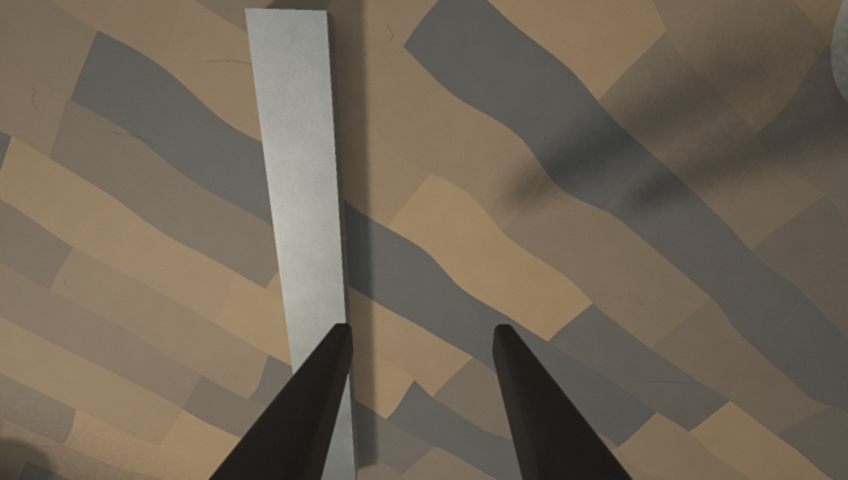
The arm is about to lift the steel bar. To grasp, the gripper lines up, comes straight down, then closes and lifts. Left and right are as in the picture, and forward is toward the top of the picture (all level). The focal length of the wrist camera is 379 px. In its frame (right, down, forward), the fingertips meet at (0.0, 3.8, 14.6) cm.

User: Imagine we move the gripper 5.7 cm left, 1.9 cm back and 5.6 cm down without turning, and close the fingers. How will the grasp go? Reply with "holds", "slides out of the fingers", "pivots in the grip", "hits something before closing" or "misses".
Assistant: holds

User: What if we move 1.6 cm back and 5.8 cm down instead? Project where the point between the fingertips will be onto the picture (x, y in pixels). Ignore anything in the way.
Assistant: (423, 296)

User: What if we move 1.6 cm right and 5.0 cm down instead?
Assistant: (455, 278)

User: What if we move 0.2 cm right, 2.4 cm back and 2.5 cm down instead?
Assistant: (426, 349)

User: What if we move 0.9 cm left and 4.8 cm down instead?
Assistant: (404, 280)

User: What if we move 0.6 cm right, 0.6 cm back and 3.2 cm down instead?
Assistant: (435, 306)

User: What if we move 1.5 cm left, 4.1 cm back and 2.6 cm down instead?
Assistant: (393, 374)

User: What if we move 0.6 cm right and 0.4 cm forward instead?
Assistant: (438, 331)

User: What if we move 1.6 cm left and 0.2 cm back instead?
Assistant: (380, 344)
